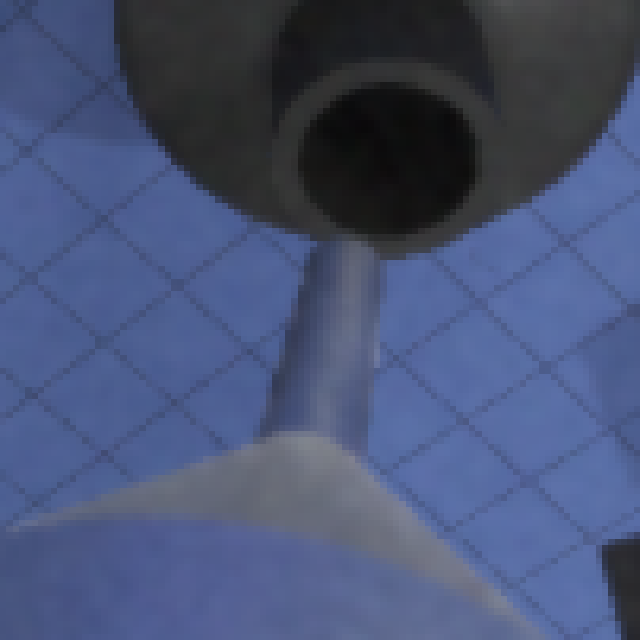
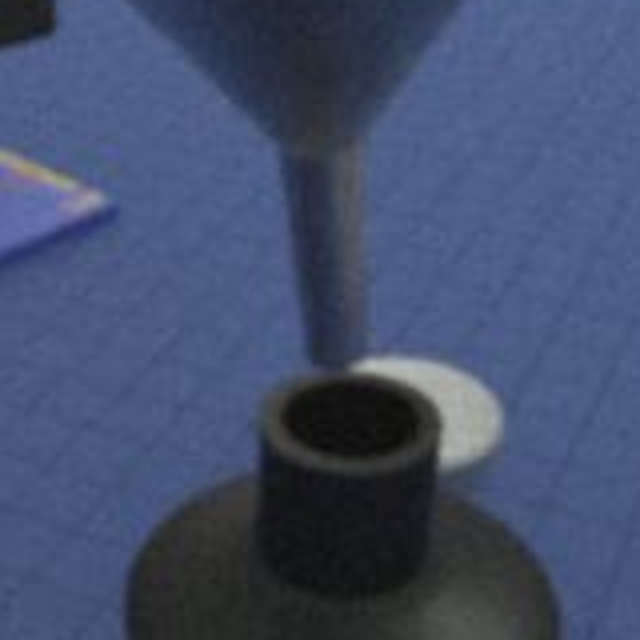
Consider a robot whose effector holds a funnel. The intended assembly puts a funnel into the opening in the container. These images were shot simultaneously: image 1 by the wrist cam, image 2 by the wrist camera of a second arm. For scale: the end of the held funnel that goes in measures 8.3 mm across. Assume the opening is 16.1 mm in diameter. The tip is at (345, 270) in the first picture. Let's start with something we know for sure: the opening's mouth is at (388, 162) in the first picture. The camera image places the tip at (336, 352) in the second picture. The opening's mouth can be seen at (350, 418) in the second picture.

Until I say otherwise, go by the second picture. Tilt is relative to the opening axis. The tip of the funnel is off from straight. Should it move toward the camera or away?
toward
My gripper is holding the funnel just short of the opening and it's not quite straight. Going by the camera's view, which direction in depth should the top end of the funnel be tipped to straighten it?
Away from the camera
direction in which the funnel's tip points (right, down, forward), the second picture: [0.17, 0.76, 0.63]
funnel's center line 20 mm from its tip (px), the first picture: (314, 428)
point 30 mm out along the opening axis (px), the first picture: (406, 371)
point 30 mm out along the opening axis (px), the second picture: (366, 174)
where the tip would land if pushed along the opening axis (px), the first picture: (342, 195)
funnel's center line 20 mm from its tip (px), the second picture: (324, 186)
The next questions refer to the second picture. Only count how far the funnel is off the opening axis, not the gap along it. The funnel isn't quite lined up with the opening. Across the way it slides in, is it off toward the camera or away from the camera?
toward
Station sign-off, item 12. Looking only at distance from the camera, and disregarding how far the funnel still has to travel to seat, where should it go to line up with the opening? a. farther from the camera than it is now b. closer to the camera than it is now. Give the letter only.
a
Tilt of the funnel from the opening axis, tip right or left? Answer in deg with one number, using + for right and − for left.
6
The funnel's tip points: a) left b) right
b
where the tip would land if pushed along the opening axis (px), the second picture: (331, 442)
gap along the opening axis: 11.9 mm
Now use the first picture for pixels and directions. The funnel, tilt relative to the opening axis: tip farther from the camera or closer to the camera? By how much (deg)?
1° closer
